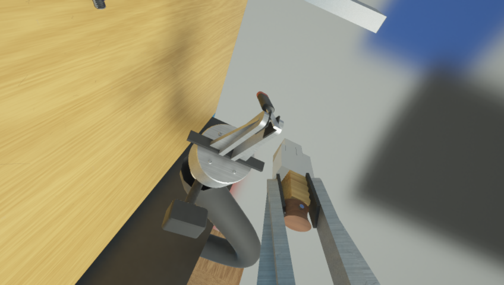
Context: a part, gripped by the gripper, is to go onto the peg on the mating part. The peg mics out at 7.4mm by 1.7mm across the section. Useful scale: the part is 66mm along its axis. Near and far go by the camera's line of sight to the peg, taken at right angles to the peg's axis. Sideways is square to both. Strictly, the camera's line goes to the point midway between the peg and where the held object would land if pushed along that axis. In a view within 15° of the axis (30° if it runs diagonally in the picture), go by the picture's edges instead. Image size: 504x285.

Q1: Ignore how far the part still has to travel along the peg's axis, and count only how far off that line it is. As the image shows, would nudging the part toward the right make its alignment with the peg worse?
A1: Yes
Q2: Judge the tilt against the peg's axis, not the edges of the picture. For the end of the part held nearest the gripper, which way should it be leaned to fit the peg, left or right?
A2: right
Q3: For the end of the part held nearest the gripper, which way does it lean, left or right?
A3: left
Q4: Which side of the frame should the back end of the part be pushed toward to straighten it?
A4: Right
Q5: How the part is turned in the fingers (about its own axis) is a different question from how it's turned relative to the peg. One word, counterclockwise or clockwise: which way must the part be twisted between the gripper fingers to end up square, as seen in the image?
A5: counterclockwise
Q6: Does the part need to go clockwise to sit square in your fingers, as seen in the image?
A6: No
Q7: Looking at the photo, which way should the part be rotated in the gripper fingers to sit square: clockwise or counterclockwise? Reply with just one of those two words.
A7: counterclockwise
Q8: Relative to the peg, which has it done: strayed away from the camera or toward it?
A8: toward
